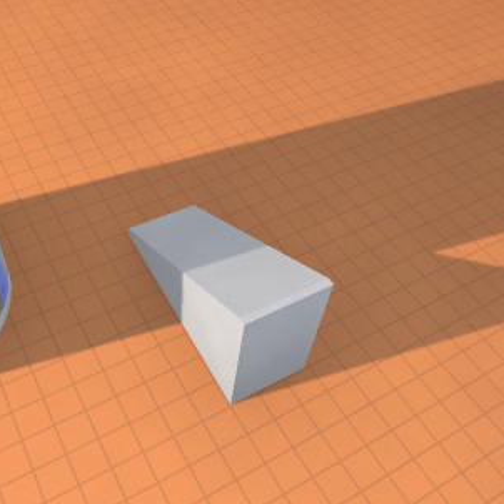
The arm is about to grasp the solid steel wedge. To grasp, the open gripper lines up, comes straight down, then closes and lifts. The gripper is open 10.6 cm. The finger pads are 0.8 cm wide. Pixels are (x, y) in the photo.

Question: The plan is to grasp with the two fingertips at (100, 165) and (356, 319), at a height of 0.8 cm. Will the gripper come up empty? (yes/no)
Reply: yes
